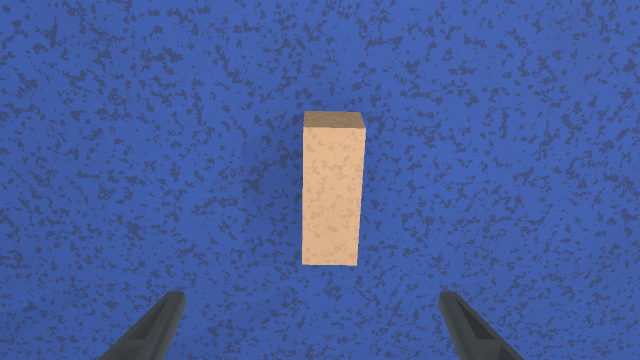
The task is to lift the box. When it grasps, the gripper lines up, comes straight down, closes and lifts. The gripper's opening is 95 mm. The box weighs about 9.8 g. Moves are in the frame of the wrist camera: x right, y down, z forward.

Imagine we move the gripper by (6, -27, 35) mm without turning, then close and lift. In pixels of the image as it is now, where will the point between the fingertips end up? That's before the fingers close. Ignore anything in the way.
(327, 217)

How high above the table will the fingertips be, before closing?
13 mm

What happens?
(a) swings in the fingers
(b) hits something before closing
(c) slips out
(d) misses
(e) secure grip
e
